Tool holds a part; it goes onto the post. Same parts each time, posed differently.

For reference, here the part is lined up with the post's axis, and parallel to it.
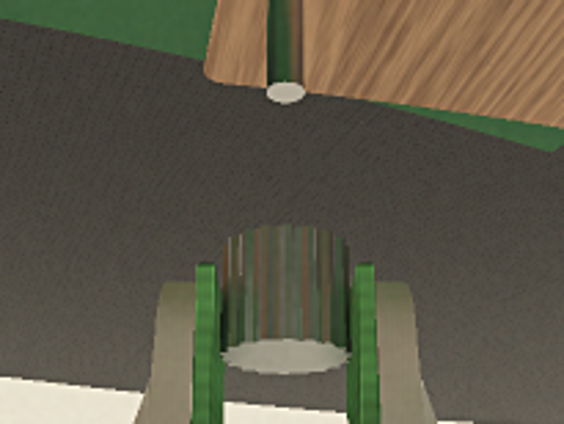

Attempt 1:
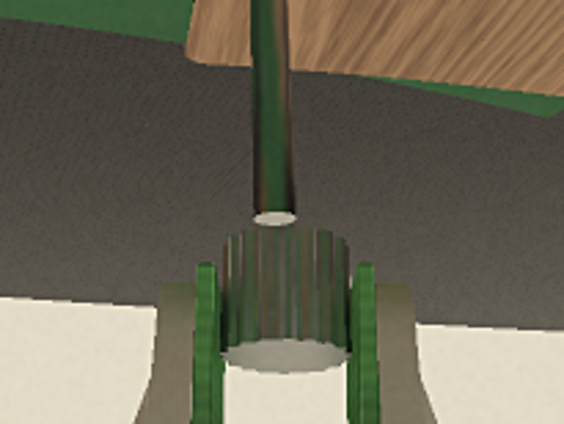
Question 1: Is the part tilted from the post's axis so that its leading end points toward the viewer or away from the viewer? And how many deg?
7° away
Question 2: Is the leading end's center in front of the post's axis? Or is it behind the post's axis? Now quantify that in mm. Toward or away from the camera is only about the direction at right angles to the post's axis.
1.5 mm behind
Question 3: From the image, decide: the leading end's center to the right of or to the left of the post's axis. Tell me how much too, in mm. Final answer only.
1.2 mm right
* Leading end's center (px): (285, 250)
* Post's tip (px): (275, 218)

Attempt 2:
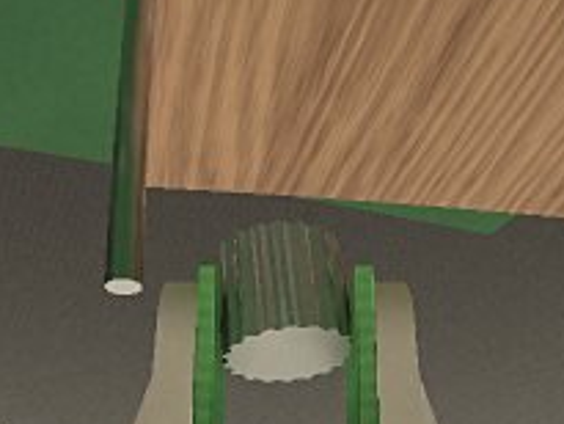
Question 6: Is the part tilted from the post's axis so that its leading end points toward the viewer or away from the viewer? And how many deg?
6° away
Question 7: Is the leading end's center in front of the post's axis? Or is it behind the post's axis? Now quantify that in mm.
12.5 mm in front
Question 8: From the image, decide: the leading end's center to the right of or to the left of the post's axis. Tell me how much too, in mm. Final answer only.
20.4 mm right
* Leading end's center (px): (277, 255)
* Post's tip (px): (123, 287)

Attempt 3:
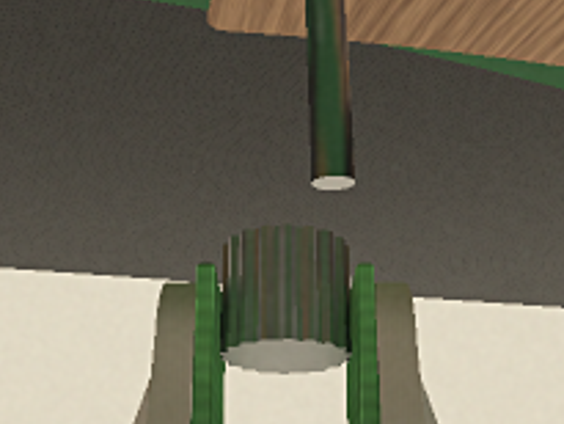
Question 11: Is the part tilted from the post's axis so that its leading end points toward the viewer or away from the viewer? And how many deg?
9° away
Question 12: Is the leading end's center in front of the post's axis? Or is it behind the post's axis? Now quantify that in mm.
5.9 mm behind
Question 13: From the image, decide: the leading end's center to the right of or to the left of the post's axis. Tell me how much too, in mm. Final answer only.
6.0 mm left
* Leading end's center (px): (285, 250)
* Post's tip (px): (333, 183)

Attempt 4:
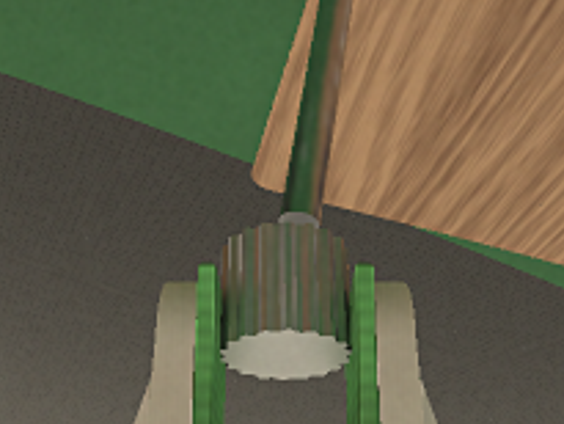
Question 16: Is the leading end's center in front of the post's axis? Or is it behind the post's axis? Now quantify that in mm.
0.9 mm behind
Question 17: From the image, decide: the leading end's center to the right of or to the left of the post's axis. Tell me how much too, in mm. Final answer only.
1.1 mm left
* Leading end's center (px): (284, 253)
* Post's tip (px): (299, 222)

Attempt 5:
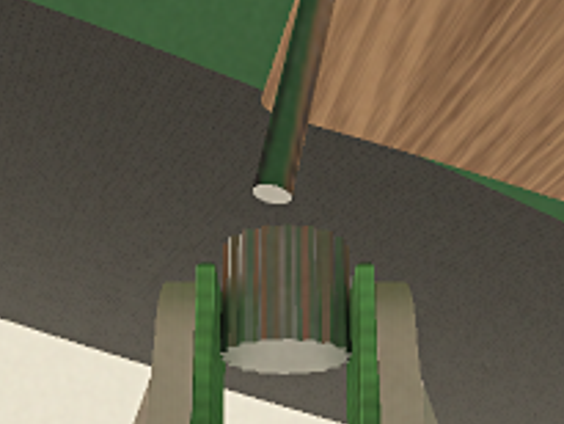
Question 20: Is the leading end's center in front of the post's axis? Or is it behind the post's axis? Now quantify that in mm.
1.7 mm in front
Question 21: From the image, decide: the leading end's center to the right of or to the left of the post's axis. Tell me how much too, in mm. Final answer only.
3.3 mm right
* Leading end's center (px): (285, 250)
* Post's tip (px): (272, 194)

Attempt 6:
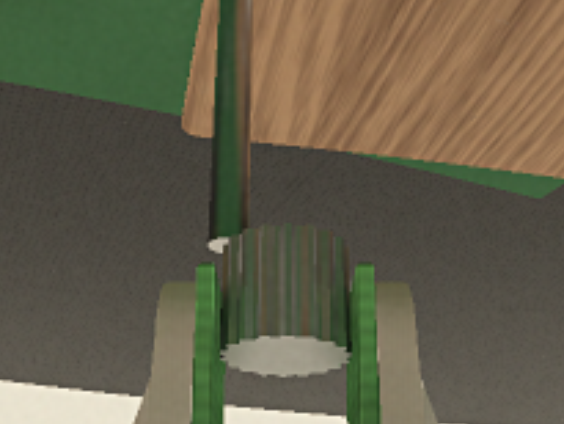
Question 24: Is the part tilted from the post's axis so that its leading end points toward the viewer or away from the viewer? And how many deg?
2° away
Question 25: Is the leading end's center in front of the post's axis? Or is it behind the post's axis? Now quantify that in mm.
3.5 mm in front
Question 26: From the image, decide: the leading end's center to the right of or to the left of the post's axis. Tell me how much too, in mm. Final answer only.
7.4 mm right
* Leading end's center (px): (285, 251)
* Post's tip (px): (228, 246)

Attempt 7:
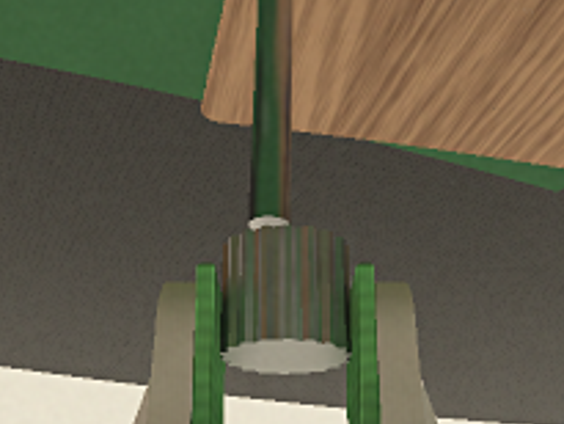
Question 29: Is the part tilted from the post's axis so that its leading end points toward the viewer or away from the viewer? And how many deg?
1° away
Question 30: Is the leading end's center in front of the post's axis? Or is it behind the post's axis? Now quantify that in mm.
0.8 mm in front
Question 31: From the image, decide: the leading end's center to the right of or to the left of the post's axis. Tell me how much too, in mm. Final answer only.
2.2 mm right
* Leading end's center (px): (285, 250)
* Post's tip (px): (269, 225)
